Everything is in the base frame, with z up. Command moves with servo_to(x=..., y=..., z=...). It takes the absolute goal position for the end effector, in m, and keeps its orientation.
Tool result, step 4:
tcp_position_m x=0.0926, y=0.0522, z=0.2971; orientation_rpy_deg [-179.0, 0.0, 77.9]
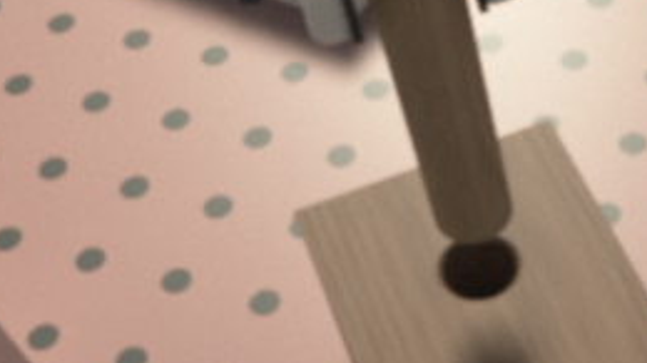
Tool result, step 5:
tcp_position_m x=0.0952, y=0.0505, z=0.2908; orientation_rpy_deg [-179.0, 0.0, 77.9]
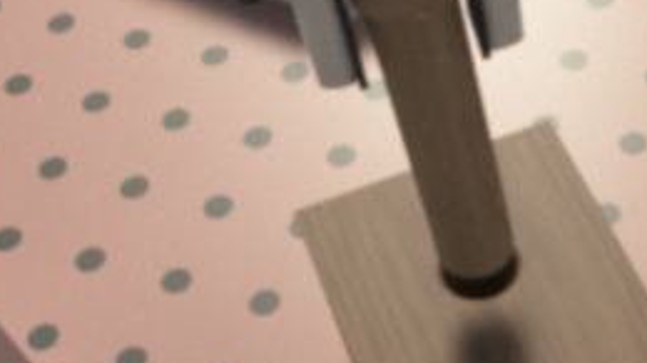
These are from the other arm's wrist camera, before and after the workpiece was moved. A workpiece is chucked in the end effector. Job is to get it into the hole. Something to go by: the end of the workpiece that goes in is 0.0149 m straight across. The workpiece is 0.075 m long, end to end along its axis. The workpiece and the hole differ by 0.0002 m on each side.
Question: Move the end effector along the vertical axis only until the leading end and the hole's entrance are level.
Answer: servo_to(x=0.0952, y=0.0505, z=0.2798)

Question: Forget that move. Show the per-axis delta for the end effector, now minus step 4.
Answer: x=0.0026, y=-0.0017, z=-0.0063

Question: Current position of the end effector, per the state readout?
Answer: x=0.0952, y=0.0505, z=0.2908
